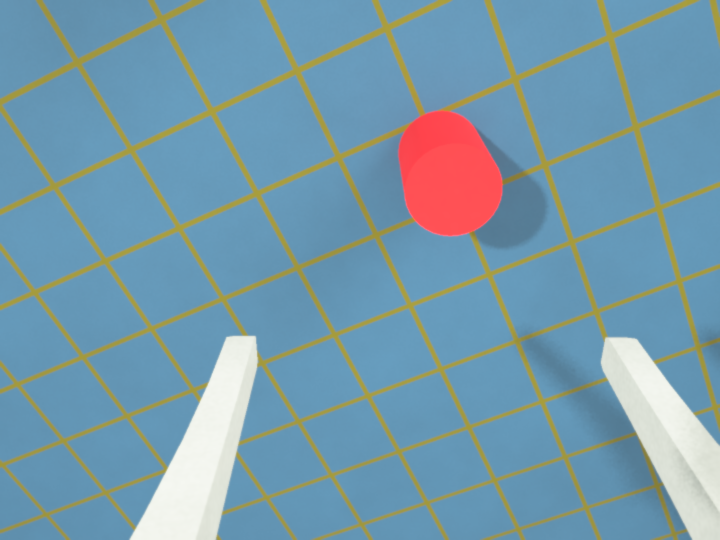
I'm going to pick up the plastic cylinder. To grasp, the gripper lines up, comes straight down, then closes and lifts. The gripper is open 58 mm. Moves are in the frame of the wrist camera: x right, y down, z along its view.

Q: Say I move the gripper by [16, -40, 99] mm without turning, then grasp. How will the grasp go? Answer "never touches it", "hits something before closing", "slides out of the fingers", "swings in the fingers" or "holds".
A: holds
